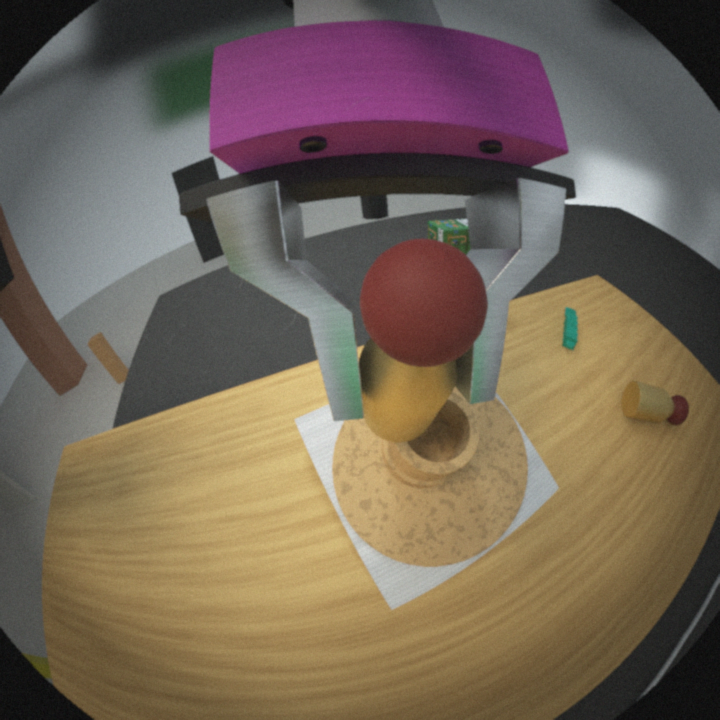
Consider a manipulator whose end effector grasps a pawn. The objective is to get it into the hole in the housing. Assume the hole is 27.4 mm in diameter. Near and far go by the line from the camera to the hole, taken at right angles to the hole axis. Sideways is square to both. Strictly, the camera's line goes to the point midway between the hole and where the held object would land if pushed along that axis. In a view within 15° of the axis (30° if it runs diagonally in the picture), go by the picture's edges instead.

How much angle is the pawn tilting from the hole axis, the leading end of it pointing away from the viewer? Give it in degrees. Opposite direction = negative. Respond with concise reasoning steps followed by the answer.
If it were straight, the pawn would be seen about 24° from end-on
It's seen about 20° from end-on
Its back end leans 24 - 20 = 4° toward the viewer, so its leading end points away from the viewer
=> 4
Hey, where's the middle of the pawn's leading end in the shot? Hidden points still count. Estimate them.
[397, 407]
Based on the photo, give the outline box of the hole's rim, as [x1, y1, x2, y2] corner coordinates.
[404, 397, 470, 462]
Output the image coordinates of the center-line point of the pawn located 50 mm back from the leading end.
[418, 328]
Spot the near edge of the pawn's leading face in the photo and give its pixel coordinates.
[380, 436]
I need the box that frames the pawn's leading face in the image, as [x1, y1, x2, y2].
[363, 377, 431, 441]
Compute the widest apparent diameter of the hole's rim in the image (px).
68 px
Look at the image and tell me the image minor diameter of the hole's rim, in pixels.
64 px
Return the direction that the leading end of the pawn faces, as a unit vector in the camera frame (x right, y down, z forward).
[0.06, 0.48, 0.88]
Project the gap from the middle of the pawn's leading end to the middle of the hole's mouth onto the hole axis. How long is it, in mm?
6.8 mm
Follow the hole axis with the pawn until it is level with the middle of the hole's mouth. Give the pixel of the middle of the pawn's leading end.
[395, 414]
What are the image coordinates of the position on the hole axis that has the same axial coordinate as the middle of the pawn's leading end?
[442, 422]
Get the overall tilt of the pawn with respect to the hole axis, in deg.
4 degrees
